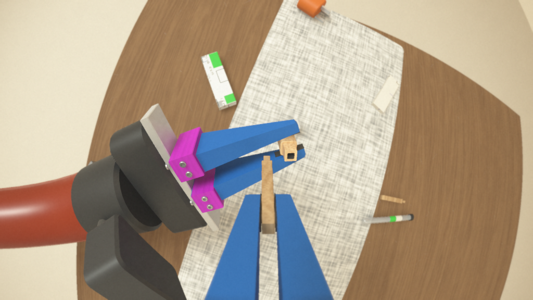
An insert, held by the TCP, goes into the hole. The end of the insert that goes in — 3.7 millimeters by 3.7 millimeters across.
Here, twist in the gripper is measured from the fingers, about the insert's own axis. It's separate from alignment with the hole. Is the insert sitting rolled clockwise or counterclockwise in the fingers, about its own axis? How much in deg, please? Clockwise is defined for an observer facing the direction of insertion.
Hard to tell from this view: probably between 35.0° clockwise and 11.0° counterclockwise. I'd look again from closer, or from another side.
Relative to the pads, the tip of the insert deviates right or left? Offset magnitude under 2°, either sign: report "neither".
neither
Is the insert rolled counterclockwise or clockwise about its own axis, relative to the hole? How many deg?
Hard to tell from this view: probably between 13.0° clockwise and 33.0° counterclockwise. I'd look again from closer, or from another side.
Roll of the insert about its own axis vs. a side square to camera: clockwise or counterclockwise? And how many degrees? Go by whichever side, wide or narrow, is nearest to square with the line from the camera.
Unclear from this view: somewhere between 13.0° clockwise and 33.0° counterclockwise. A closer look or another angle would help.
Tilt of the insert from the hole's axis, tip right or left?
right
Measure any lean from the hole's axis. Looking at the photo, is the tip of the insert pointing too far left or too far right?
It's pointing too far right.
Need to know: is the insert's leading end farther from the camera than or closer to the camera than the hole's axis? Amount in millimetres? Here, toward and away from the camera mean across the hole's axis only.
closer, 4.1 mm
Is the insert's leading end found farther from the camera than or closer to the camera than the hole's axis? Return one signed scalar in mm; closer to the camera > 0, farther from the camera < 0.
+4.1
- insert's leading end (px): (266, 158)
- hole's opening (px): (290, 156)
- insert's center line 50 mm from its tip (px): (268, 226)
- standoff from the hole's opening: 2.8 mm
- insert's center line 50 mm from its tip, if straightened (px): (276, 225)
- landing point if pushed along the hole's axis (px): (266, 155)
